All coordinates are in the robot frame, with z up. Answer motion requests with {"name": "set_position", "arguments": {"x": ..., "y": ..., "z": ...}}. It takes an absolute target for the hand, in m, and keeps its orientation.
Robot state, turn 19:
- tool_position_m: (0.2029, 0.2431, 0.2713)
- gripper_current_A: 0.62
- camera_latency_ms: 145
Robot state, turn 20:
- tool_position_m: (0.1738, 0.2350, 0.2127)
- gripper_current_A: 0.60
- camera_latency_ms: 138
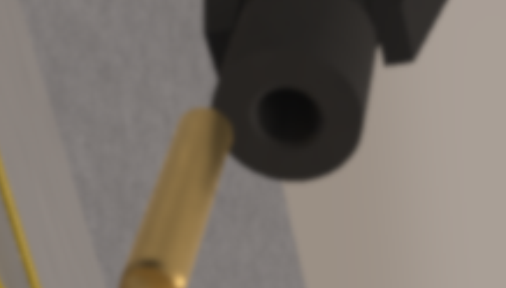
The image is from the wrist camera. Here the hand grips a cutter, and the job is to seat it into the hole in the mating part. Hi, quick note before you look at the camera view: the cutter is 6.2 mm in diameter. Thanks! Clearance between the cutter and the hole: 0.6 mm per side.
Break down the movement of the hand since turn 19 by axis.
(-0.0291, -0.0081, -0.0586)
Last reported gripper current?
0.60 A
